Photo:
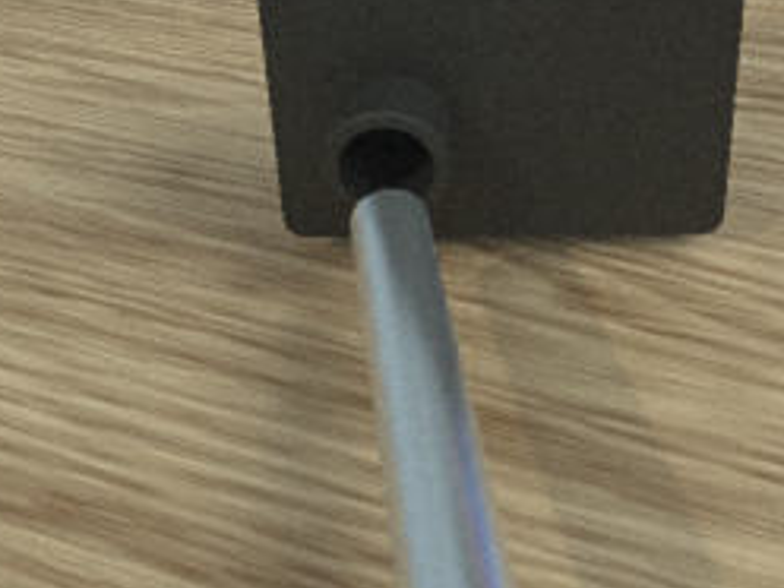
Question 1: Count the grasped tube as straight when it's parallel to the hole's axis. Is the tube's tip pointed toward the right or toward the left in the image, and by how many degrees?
Toward the left, 11°

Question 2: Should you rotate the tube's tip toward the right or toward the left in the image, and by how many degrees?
Toward the right, 11°

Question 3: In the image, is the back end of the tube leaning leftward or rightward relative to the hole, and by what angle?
Rightward, 11°

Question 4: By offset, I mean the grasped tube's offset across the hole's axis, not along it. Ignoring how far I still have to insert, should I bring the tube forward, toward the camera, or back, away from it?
I should bring it forward.

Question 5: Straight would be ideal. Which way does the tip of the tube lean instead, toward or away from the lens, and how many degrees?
Away from the lens, 5°

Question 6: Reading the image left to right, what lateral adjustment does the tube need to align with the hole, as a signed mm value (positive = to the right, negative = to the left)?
-2 mm

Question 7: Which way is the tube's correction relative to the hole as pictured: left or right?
Left
